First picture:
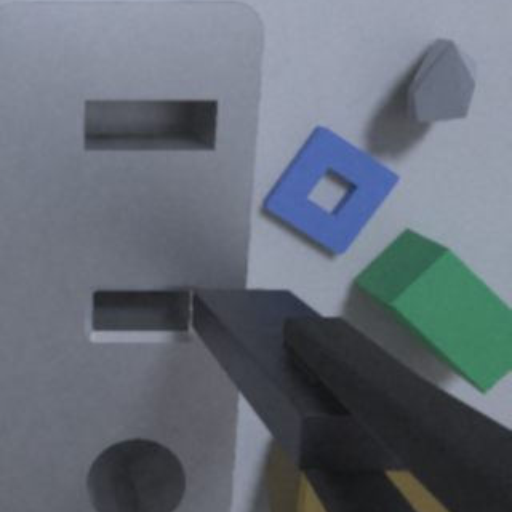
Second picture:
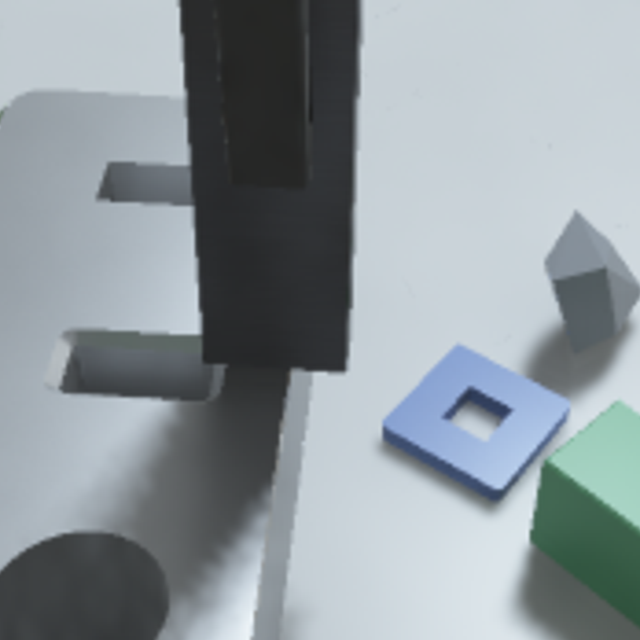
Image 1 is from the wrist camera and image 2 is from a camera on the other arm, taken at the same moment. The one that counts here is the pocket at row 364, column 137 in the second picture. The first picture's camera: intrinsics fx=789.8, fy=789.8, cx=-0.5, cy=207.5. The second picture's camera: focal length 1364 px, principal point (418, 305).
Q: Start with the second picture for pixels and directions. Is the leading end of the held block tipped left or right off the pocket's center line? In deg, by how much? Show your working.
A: Leading end at (278, 349)
30 mm back along its center line: (275, 199)
If it were straight, that would be at (272, 203)
The difference has a component of 3.7 px right
At about 7.0 px/mm, that's 3.7 / 7.0 = 0.5 mm
Its rear end leans asin(0.5 / 30) = 1° that way, so its leading end points left
Answer: Left, 1°

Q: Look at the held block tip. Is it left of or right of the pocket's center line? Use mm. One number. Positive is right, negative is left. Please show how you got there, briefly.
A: Leading end at (278, 349), pocket at (137, 364)
Gap along the axis ≈ 2.8 mm
Pushed straight in, it lands at (278, 361)
Its miss has a component of 140.3 px right
Scale that way ≈ 6.36 px/mm
Offset = 140.3 / 6.36 = 22.1 mm
Answer: 22.1

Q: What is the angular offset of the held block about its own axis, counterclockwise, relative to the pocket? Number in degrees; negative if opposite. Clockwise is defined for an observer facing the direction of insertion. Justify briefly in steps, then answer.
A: Across its leading end, its midline runs from (207, 343) to (349, 354)
Matched to the pocket, that would run from (207, 344) to (349, 353)
So it's rolled about 0°
Answer: 0

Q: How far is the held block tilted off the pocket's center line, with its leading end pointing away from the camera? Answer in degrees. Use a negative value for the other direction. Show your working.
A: Leading end at (278, 349)
30 mm back along its center line: (275, 199)
If it were straight, that would be at (272, 203)
The difference has a component of 4.5 px away from the camera
At about 4.51 px/mm, that's 4.5 / 4.51 = 1.0 mm
Its rear end leans asin(1.0 / 30) = 2° that way, so its leading end points towards the camera
Answer: -2

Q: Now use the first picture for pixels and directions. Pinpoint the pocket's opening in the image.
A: (142, 314)

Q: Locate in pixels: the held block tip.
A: (239, 307)

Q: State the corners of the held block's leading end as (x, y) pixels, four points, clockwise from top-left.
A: (192, 288), (289, 288), (286, 327), (190, 326)

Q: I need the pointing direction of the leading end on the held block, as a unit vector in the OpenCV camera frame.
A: [0.00, -0.18, 0.98]

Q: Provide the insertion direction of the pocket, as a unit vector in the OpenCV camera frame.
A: [0.01, -0.22, 0.98]

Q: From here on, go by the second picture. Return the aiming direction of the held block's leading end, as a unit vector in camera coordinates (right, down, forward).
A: [-0.06, 0.74, 0.67]

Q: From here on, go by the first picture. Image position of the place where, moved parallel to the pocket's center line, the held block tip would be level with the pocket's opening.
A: (236, 303)

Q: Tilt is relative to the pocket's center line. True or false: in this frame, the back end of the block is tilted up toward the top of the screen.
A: True

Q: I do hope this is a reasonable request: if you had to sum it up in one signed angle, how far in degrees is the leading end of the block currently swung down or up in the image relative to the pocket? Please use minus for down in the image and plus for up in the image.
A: -2°
